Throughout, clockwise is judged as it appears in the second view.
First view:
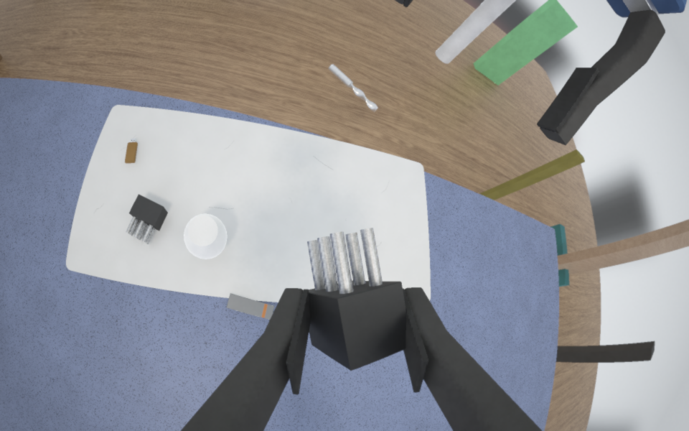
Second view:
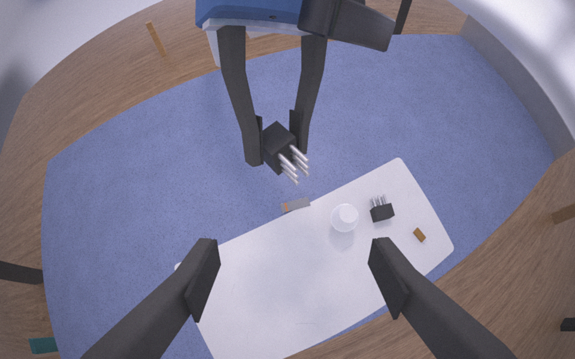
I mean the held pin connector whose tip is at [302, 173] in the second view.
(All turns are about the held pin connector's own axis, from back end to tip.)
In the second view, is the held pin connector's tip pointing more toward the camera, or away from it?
Toward
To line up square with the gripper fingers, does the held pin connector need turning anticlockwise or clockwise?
Clockwise
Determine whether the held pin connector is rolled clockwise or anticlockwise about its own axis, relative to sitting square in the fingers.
Anticlockwise
